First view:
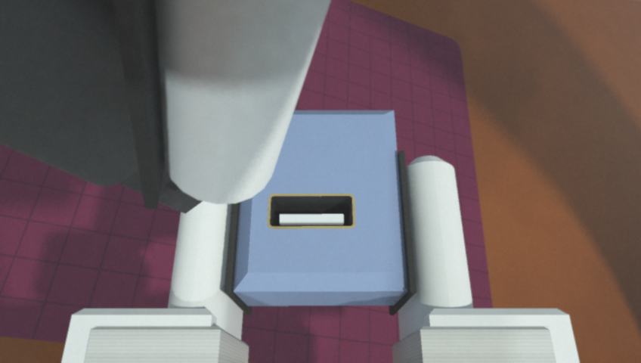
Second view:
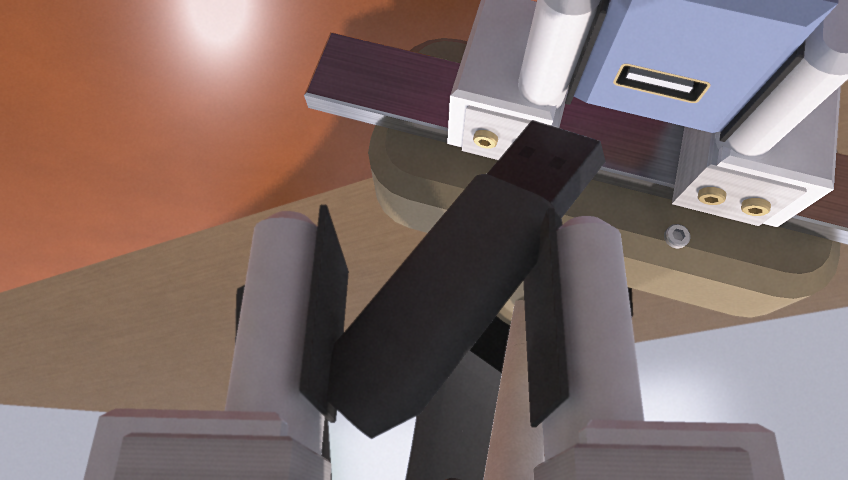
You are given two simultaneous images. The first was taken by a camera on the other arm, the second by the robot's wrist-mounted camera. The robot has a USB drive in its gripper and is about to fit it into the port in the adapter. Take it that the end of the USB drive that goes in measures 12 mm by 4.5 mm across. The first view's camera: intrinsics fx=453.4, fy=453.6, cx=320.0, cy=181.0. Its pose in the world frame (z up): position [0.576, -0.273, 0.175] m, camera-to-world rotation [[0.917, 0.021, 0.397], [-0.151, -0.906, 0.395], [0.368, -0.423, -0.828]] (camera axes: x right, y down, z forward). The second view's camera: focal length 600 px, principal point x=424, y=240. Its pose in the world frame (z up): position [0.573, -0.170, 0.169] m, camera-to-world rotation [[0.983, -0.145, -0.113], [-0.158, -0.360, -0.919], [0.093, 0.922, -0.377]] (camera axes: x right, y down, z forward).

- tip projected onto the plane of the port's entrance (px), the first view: x=236, y=210
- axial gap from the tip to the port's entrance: 13.1 mm
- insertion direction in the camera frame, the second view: [0.28, -0.91, 0.31]
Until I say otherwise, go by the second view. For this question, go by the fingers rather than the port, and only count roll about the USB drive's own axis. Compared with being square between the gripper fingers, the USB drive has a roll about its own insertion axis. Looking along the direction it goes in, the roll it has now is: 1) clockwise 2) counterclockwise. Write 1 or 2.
2
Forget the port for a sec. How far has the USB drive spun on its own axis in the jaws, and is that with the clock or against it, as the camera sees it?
29 degrees against the clock
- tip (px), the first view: x=217, y=173
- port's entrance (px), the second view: x=660, y=83
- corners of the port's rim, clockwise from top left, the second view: x=624, y=64, x=708, y=84, x=695, y=102, x=615, y=83
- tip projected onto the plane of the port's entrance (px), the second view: x=586, y=65
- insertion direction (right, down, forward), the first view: [0.00, 0.40, 0.92]
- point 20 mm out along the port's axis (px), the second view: x=637, y=202
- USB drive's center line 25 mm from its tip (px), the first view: x=29, y=53
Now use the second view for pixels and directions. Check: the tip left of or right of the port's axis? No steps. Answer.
left
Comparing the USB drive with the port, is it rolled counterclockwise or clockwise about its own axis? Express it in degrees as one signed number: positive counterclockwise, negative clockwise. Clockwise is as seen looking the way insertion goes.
28
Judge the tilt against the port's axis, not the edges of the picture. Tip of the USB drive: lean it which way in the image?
Left
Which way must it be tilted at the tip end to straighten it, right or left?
left
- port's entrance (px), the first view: x=311, y=211
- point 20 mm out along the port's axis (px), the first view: x=308, y=148
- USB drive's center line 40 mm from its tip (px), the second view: x=392, y=357
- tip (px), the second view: x=568, y=139
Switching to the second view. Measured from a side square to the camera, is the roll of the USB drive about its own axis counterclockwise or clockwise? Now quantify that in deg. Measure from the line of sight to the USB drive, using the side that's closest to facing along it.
counterclockwise, 36°
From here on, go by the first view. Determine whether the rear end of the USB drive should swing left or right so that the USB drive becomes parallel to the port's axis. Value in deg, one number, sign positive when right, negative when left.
22
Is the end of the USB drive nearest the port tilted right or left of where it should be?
right
